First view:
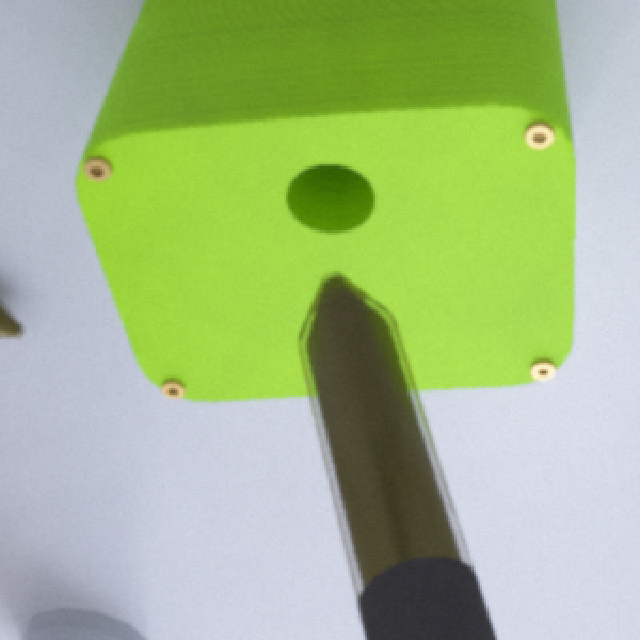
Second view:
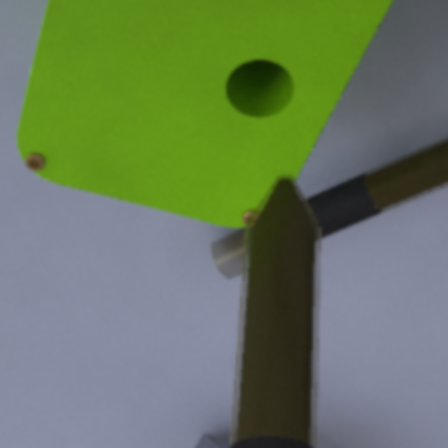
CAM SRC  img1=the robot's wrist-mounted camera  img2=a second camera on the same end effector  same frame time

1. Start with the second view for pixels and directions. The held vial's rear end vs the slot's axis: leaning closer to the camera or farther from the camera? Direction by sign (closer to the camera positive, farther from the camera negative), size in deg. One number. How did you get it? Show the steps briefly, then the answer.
If it were straight, the held vial would be seen about 36° from end-on
It's seen about 49° from end-on
Its rear end leans 49 - 36 = 13° farther from the camera, so its leading end points closer to the camera
So: -13
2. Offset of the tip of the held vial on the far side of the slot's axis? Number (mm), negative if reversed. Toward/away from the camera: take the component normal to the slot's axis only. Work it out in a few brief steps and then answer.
The second view: leading end at (285, 179), slot at (259, 89)
The first view: leading end at (332, 280), slot at (330, 199)
Let g be the gap along the axis, d the offset away from the second view's camera, and s the offset to the right in the second view
s ≈ 4.1 mm
In the second view it looks 16.8 mm out along the axis: 0.49 g + 0.87 d - 0.02 s = 16.8
In the first view it looks 11.0 mm out along the axis: 0.63 g - 0.47 d - 0.62 s = 11.0
Solving: g = 25.3 mm, d = 5.1 mm
So: 5.1
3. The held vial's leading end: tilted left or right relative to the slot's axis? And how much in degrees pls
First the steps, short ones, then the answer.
Leading end at (285, 179)
30 mm back along its center line: (279, 319)
If it were straight, that would be at (292, 292)
The difference has a component of 14.1 px left
At about 6.3 px/mm, that's 14.1 / 6.3 = 2.2 mm
Its rear end leans asin(2.2 / 30) = 4° that way, so its leading end points right
So: 4° right
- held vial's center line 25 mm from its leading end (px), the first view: (367, 409)
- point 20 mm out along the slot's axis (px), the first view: (320, 286)
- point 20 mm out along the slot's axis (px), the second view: (261, 141)
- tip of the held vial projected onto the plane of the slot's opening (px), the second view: (281, 109)
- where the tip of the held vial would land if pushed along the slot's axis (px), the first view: (345, 168)
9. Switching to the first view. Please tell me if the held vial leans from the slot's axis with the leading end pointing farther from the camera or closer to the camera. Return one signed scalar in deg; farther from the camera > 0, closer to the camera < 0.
5
